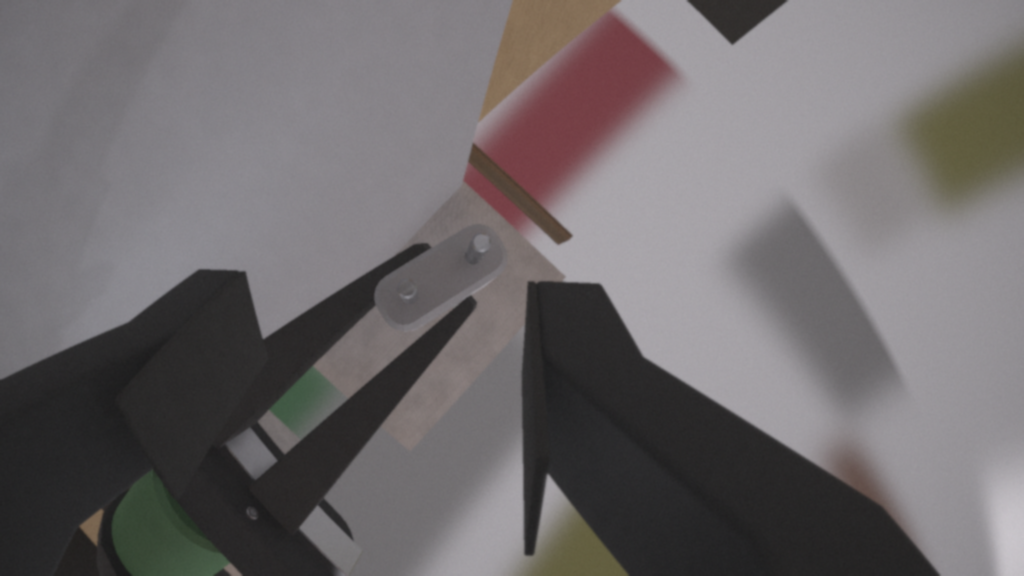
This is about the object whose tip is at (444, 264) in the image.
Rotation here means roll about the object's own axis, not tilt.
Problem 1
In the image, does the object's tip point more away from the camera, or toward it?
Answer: toward
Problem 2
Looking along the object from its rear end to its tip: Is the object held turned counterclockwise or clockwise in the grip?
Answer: counterclockwise
